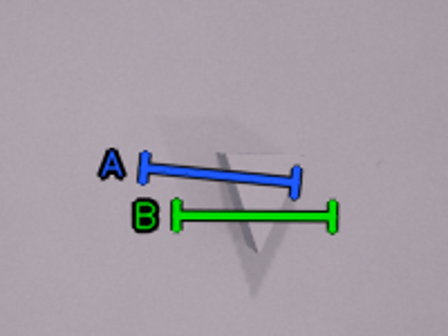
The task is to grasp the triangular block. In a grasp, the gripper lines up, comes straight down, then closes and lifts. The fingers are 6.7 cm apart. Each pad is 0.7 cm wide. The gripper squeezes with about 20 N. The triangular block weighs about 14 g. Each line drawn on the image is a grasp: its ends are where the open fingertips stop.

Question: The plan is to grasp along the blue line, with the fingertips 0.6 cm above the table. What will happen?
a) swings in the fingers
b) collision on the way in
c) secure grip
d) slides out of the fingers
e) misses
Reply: c
